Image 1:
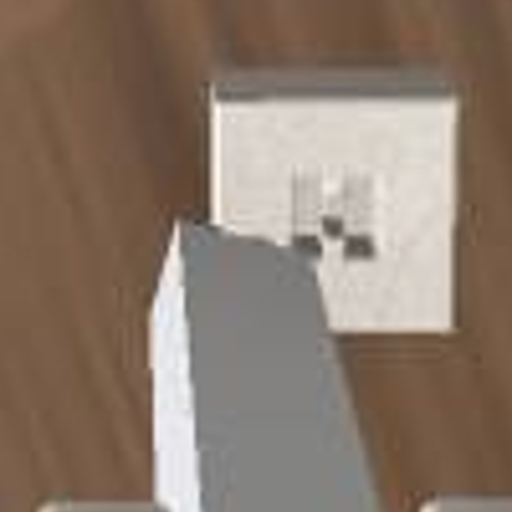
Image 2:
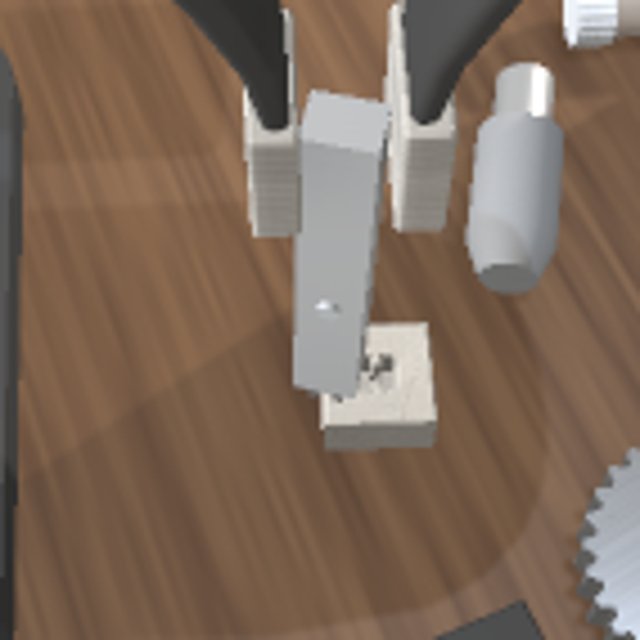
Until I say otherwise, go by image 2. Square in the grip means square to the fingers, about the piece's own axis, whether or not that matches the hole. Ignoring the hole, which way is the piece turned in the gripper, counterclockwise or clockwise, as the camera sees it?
It's turned clockwise in the gripper.
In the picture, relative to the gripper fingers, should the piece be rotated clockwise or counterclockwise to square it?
It should be rotated counterclockwise.
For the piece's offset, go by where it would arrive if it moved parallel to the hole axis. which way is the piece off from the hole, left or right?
left
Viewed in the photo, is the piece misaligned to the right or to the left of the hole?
Left
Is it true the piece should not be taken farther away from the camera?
No
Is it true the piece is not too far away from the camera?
Yes
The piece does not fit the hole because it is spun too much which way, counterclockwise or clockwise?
clockwise
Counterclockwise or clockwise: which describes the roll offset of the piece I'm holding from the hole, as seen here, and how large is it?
Clockwise, 15°.
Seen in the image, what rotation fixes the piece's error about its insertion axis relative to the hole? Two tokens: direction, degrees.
anticlockwise 15
